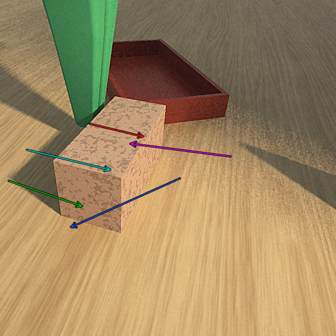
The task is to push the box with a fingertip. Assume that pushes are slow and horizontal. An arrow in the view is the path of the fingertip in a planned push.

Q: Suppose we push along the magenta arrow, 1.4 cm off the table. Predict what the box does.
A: It slides, and turns counterclockwise by about 30° (seen from above).
